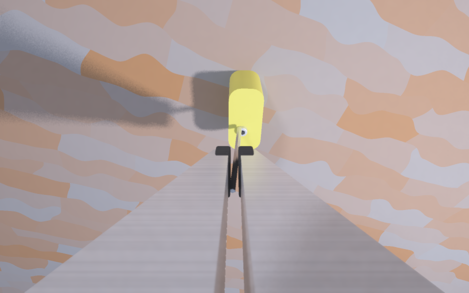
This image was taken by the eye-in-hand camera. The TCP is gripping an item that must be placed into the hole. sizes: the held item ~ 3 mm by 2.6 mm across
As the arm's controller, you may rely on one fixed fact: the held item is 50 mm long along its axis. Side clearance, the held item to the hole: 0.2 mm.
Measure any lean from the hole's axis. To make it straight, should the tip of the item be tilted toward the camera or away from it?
The tip should be tilted 3° away from the camera.
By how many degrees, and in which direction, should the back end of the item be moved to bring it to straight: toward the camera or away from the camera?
3°, toward the camera
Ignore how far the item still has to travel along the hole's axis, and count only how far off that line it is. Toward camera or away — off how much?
3.2 mm toward the camera.
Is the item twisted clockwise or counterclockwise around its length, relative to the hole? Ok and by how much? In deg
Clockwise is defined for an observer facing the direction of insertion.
Unclear from this view: probably between 43° clockwise and 11° counterclockwise. I'd look again from closer, or from another side.
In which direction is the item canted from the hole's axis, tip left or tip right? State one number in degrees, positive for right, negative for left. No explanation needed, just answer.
5
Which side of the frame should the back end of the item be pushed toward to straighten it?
Right
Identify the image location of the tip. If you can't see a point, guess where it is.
(239, 128)
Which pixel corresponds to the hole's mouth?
(242, 132)
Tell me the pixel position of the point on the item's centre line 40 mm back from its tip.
(234, 175)
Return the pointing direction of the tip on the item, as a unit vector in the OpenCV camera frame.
[0.08, -0.62, 0.78]
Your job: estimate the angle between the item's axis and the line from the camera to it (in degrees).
35°
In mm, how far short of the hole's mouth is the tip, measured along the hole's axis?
0.3 mm
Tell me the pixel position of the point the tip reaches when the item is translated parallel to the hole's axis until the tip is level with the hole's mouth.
(239, 128)
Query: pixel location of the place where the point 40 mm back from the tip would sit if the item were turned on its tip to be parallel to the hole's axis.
(240, 172)
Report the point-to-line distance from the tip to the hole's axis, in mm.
3.6 mm
